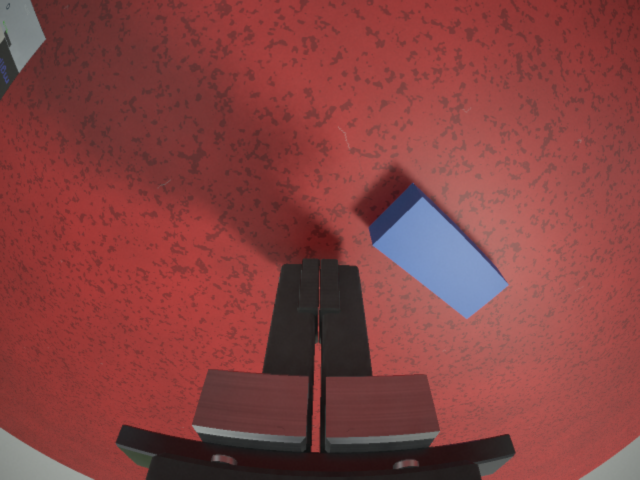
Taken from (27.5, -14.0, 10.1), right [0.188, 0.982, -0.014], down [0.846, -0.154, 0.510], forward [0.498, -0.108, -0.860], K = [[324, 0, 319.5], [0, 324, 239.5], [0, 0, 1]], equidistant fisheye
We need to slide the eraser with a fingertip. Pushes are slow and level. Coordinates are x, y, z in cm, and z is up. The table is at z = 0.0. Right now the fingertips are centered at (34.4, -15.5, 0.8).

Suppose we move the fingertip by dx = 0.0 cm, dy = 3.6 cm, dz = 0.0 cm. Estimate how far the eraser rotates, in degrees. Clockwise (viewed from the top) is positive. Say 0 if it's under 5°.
22

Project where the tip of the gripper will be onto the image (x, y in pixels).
(418, 261)

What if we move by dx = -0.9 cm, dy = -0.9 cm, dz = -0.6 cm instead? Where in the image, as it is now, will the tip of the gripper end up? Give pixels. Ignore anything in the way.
(292, 250)

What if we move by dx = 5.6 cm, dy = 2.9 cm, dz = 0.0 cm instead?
(403, 360)
